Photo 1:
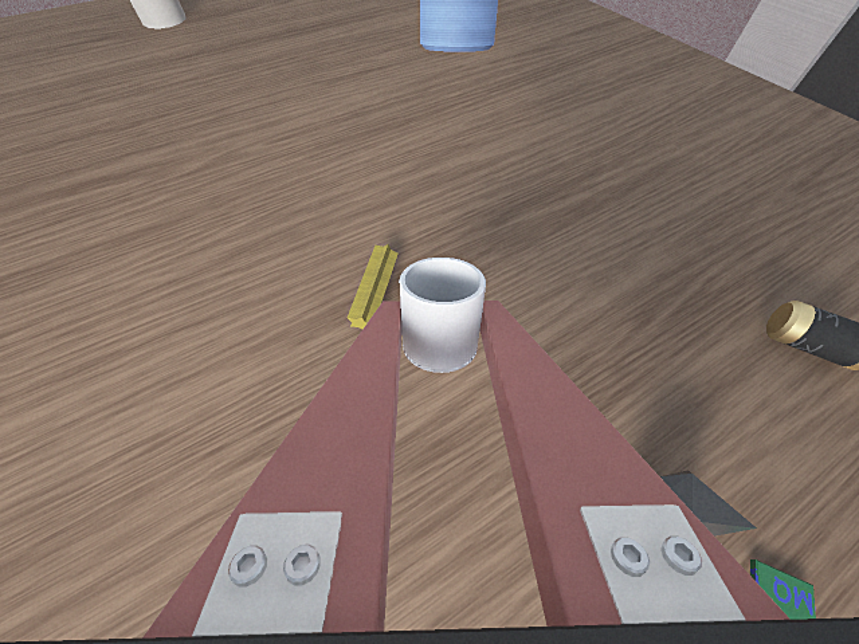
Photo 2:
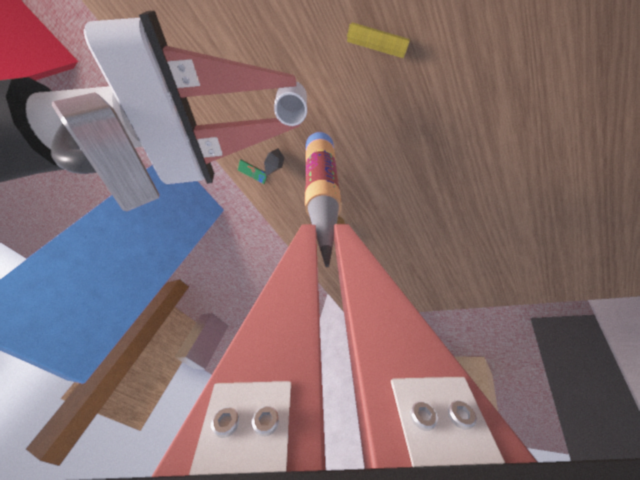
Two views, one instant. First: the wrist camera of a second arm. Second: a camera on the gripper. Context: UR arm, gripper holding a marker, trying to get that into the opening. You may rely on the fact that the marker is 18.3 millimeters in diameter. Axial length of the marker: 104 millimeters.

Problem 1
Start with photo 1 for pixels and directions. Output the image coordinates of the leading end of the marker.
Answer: (456, 48)
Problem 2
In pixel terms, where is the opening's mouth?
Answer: (442, 279)
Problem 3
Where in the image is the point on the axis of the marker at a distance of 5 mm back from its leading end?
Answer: (457, 22)
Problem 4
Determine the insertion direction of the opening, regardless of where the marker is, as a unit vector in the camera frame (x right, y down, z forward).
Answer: [-0.01, 0.76, 0.65]
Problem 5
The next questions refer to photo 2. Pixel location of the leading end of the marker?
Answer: (319, 144)
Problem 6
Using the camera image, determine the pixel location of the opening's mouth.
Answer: (290, 109)
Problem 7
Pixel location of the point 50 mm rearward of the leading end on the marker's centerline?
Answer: (322, 188)
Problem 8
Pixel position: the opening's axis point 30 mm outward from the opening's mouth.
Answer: (289, 126)
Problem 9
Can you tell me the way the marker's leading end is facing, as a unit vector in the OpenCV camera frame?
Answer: [-0.03, -0.72, 0.70]
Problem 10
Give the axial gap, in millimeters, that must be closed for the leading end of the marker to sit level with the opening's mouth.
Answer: 55 mm
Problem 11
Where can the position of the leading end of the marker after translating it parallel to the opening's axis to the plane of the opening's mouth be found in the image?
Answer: (317, 112)
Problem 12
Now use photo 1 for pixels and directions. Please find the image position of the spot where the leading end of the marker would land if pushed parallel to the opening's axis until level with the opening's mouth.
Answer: (447, 244)
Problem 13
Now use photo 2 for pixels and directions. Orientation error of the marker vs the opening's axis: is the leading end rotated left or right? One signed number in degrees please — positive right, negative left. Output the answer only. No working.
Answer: 0
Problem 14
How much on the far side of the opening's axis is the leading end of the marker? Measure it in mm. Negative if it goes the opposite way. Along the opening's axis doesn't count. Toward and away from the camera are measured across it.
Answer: 1
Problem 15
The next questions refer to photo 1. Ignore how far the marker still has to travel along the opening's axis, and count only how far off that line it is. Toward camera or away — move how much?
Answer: 22 mm toward the camera.
